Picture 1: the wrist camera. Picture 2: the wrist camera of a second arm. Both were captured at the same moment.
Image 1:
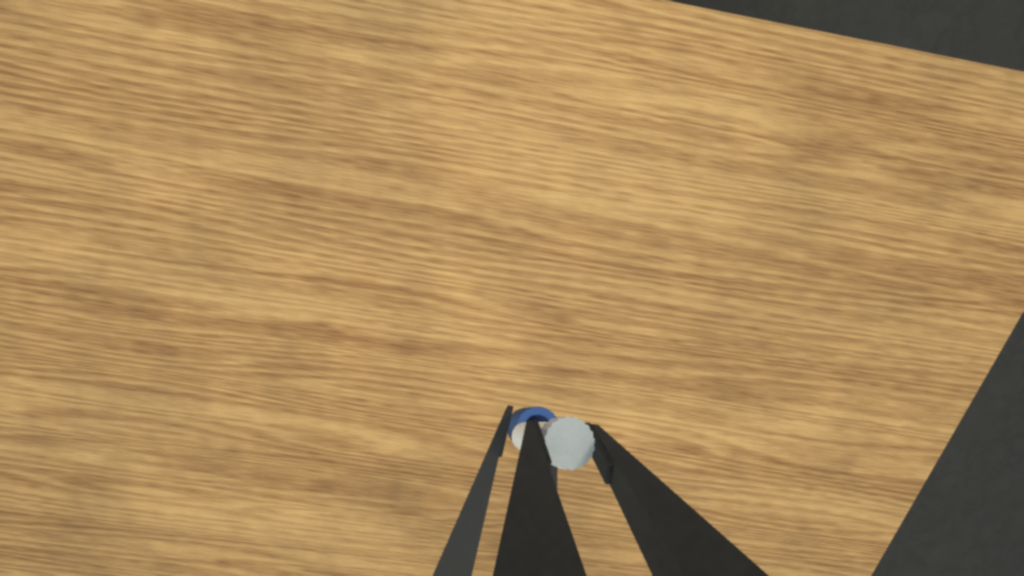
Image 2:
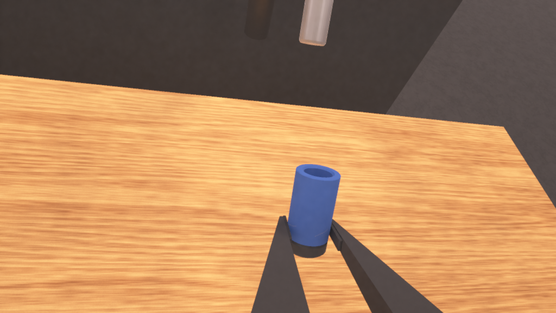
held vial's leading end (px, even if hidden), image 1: (525,436)
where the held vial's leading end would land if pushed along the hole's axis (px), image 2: (292,172)
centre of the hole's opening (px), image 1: (538,429)
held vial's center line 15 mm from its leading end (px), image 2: (317,8)
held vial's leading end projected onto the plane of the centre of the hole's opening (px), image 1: (509,432)

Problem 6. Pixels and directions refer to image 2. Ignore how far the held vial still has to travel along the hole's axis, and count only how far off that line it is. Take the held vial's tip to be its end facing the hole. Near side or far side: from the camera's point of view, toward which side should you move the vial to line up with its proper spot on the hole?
Far side
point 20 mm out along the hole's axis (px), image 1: (544,430)
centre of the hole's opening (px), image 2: (318,171)
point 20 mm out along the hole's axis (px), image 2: (324,134)
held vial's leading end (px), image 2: (312,43)

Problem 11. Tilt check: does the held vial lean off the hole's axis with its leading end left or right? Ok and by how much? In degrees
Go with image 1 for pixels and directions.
left, 1.1 degrees
